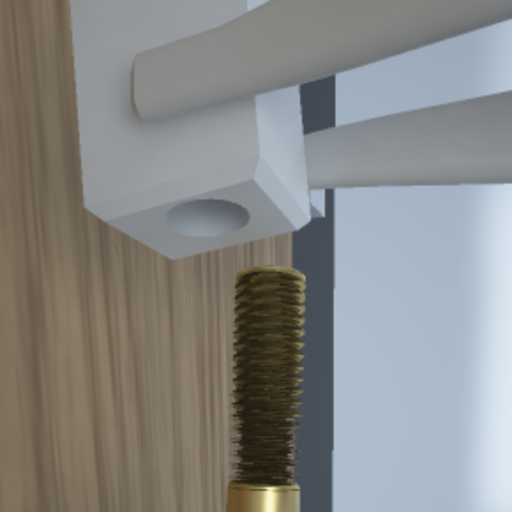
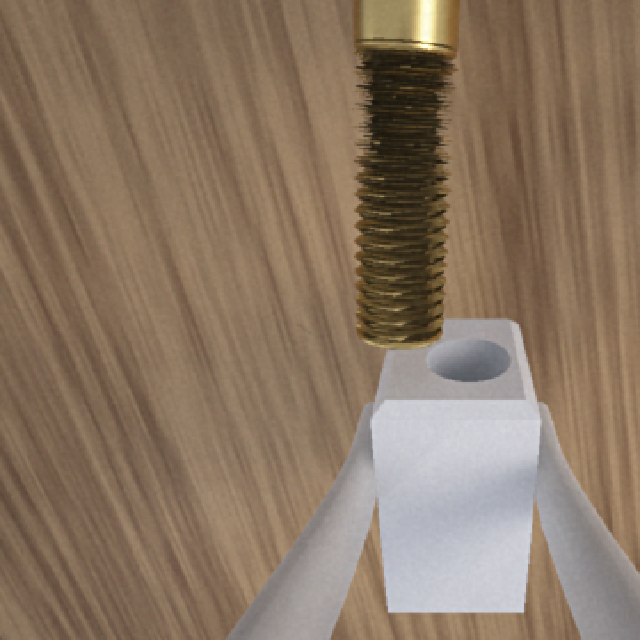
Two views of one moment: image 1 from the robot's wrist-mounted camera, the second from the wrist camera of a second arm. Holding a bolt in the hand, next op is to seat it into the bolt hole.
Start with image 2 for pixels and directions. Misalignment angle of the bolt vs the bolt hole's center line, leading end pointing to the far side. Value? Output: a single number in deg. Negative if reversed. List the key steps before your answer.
If it were straight, the bolt would be seen about 62° from end-on
It's seen about 68° from end-on
Its rear end leans 68 - 62 = 6° to the far side, so its leading end points to the near side
Final answer: -6
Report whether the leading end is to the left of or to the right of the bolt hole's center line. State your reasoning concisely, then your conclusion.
Leading end at [399, 333], bolt hole at [468, 358]
Gap along the axis ≈ 9.9 mm
Pushed straight in, it lands at [402, 380]
Its miss has a component of 66.8 px left
Scale that way ≈ 5.13 px/mm
Offset = 66.8 / 5.13 = 13.0 mm
Final answer: Left
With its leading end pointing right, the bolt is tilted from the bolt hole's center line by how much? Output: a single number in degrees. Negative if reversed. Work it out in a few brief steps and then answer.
Leading end at [399, 333]
30 mm back along its center line: [403, 159]
If it were straight, that would be at [390, 161]
The difference has a component of 12.1 px right
At about 6.4 px/mm, that's 12.1 / 6.4 = 1.9 mm
Its rear end leans asin(1.9 / 30) = 4° that way, so its leading end points left
Final answer: -4
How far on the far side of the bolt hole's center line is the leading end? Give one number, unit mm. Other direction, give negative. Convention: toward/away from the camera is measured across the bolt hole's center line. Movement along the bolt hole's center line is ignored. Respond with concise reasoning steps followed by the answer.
Image 2: leading end at [399, 333], bolt hole at [468, 358]
Image 1: leading end at [270, 277], bolt hole at [207, 219]
Let g be the gap along the axis, d the offset away from image 2's camera, and s the offset to the right in image 2
s ≈ -13.0 mm
In image 2 it looks 4.3 mm out along the axis: 0.86 g + 0.51 d + 0.04 s = 4.3
In image 1 it looks 12.7 mm across the axis (right is positive): -0.88 d - 0.48 s = 12.7
Solving: g = 10.0 mm, d = -7.3 mm
Final answer: -7.3
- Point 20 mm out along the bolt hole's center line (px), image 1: [215, 316]
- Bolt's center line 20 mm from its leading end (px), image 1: [267, 367]
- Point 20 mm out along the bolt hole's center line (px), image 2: [469, 265]
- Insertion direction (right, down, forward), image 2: [0.00, 0.89, 0.45]
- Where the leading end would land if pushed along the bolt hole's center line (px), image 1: [267, 232]
